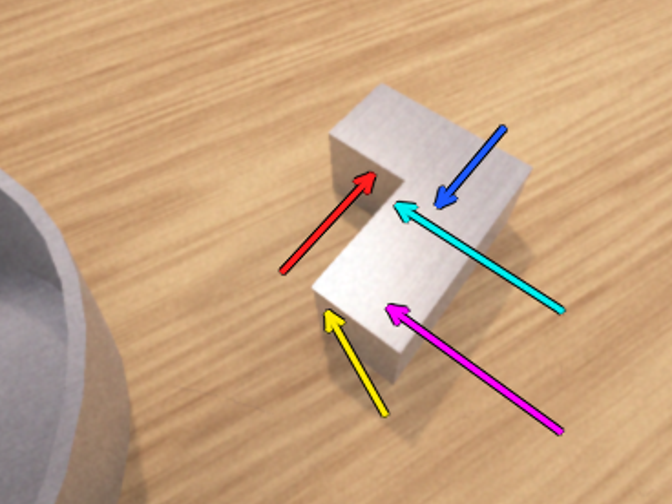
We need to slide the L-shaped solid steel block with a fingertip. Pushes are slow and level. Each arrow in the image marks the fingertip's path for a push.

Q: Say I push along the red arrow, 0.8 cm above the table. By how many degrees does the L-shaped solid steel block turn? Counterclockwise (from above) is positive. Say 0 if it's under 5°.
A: -14
